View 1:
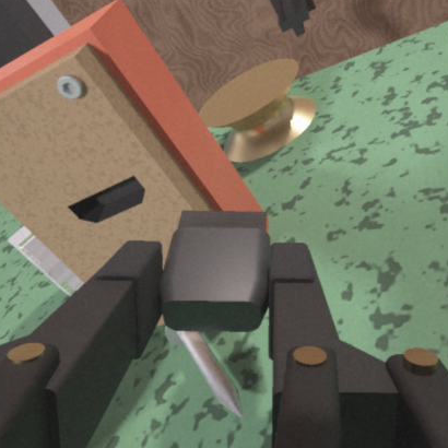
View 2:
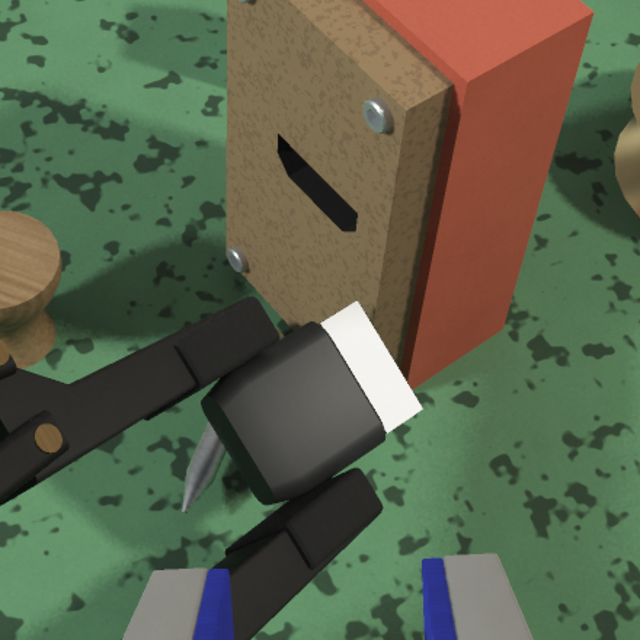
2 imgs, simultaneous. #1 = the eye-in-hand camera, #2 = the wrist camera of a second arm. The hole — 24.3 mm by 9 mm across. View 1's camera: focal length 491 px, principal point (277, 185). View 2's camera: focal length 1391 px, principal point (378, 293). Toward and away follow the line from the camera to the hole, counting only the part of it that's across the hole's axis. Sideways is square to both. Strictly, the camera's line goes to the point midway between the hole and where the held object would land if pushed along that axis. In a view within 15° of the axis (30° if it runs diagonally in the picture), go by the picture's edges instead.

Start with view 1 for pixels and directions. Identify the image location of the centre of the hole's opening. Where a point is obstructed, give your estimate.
(109, 202)
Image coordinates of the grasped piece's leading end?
(225, 222)
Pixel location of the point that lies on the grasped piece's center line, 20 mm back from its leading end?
(218, 272)
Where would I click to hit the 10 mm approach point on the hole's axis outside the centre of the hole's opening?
(99, 224)
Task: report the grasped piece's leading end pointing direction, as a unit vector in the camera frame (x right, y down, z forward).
[0.00, -0.58, 0.82]
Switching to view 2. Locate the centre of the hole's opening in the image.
(316, 188)
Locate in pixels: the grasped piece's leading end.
(382, 357)
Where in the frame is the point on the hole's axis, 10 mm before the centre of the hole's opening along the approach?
(273, 212)
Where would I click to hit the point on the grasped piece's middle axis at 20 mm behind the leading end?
(299, 411)
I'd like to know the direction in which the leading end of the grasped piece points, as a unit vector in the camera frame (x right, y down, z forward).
[0.77, -0.48, 0.43]
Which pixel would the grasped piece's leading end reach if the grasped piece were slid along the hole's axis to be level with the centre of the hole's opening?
(403, 344)
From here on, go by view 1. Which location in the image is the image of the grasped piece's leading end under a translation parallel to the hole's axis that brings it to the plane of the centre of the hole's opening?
(226, 210)
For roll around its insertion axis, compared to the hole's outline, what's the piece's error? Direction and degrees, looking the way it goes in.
Clockwise 28°
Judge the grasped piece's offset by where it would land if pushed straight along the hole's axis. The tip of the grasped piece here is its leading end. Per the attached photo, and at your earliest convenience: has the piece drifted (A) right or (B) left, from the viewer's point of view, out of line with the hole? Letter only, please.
A
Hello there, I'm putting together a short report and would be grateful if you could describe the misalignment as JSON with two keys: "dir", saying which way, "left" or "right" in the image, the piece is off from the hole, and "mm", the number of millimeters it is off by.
{"dir": "right", "mm": 33}
